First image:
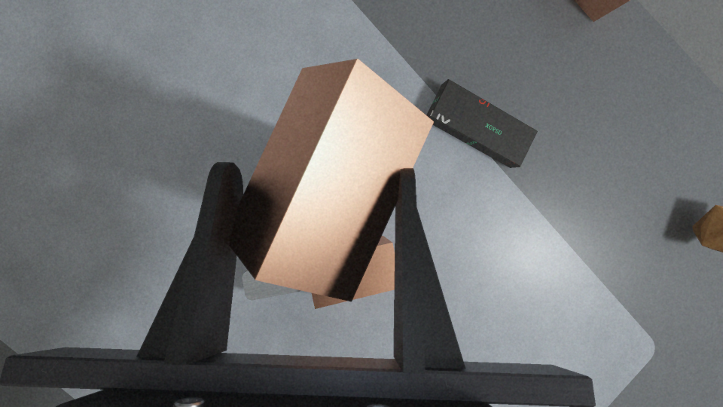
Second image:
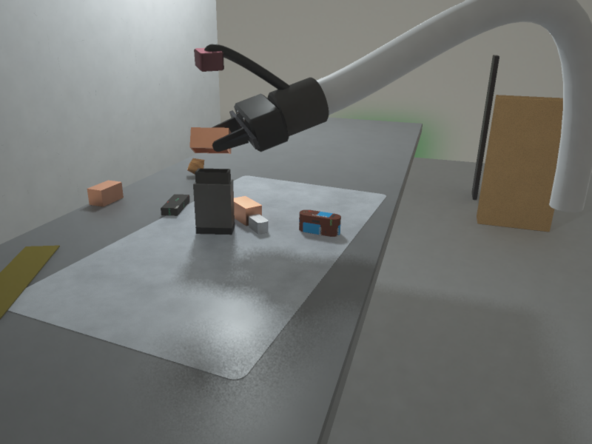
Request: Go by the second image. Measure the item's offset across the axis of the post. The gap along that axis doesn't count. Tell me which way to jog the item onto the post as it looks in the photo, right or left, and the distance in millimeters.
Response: Right, 1.7 millimeters
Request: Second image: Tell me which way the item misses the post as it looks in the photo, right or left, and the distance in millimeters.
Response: Left, 1.7 millimeters
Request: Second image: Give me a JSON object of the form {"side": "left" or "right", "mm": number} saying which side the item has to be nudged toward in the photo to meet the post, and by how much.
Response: {"side": "right", "mm": 1.7}
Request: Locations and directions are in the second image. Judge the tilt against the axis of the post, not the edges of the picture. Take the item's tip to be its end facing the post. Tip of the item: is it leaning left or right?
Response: Left.
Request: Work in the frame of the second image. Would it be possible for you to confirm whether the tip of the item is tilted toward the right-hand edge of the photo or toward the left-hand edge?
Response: It is tilted toward the left-hand edge.
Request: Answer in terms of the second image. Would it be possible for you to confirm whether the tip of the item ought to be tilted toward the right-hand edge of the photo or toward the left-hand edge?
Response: It ought to be tilted toward the right-hand edge.
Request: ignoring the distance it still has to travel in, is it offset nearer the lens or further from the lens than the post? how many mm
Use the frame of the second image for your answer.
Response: further from the lens, 3.8 mm
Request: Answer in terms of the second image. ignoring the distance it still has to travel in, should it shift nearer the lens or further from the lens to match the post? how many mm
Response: nearer the lens, 3.8 mm
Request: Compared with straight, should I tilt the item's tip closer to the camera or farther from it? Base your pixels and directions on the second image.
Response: Farther from the camera.
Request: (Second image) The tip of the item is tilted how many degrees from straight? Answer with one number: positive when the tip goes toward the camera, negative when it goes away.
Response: +29°
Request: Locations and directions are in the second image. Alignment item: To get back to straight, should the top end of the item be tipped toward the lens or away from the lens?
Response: The top end should be tipped 29° toward the lens.
